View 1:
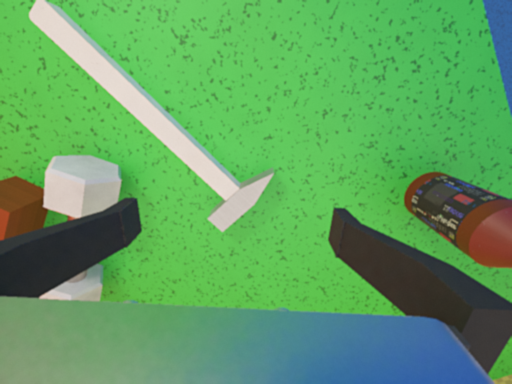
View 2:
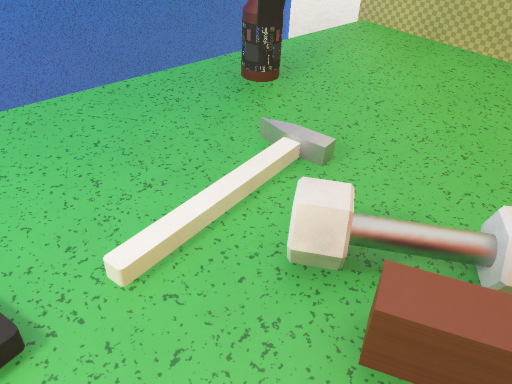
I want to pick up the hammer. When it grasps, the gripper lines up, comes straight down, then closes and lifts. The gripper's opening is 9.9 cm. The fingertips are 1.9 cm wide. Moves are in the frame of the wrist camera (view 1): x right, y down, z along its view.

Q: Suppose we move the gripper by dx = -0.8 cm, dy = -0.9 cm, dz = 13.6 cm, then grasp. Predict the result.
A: It's held firmly, and lifts cleanly.
